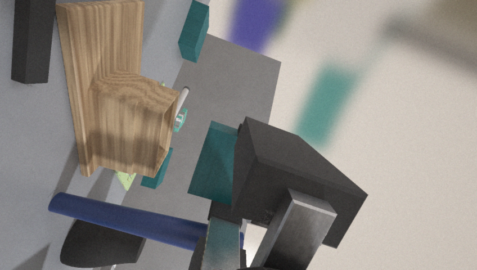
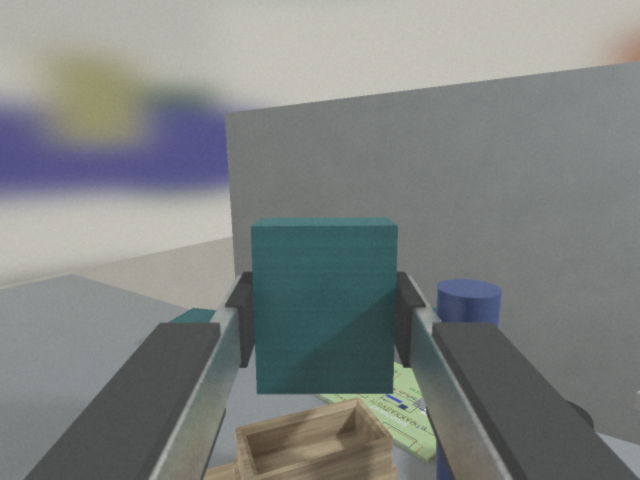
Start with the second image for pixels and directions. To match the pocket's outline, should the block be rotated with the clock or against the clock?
against

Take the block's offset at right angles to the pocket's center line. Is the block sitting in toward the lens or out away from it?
in

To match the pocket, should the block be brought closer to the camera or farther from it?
Farther

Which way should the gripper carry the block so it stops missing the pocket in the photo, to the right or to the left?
It should carry it to the left.
